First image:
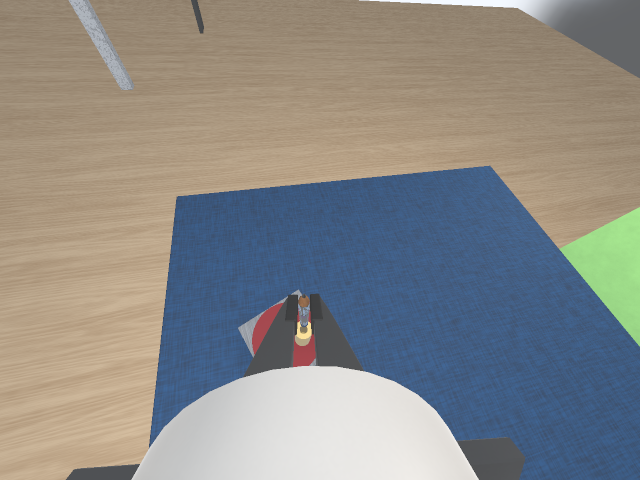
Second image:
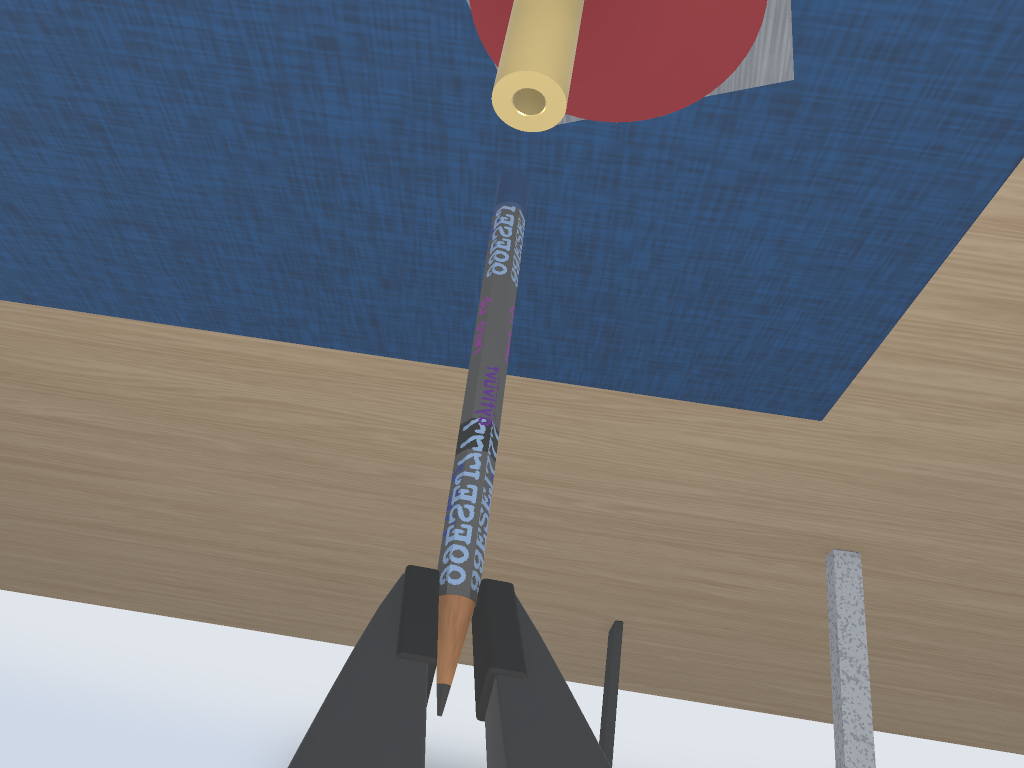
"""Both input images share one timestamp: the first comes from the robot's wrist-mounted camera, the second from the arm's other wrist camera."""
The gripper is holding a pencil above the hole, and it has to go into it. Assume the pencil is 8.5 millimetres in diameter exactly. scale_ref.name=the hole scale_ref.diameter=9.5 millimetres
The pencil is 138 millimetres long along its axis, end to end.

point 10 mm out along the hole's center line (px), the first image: (303, 327)
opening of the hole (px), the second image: (529, 102)

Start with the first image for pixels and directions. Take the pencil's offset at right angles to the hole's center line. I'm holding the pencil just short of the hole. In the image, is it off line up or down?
up
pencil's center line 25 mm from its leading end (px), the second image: (505, 247)
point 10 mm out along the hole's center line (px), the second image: (524, 126)
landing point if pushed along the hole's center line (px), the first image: (303, 328)

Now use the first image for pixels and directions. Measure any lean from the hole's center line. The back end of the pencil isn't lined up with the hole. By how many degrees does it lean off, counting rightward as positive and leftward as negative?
-2°

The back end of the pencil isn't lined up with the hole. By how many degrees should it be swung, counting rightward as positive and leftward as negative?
+2°
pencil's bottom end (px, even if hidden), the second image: (514, 181)

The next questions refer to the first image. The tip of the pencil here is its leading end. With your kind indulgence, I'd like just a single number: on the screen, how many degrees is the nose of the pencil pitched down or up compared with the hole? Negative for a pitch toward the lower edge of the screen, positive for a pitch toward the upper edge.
+6°

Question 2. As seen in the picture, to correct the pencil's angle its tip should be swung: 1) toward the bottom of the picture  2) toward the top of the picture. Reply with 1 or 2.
1
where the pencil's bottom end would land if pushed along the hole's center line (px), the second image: (529, 104)
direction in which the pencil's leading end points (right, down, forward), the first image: [-0.06, 0.44, 0.90]
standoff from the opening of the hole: 30 mm
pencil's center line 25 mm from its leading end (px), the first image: (304, 320)
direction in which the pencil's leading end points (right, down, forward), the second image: [0.09, -0.81, 0.59]
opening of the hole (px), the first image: (303, 329)
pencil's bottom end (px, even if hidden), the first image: (304, 323)

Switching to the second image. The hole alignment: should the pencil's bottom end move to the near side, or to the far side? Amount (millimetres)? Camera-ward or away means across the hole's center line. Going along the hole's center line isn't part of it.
1 mm to the near side
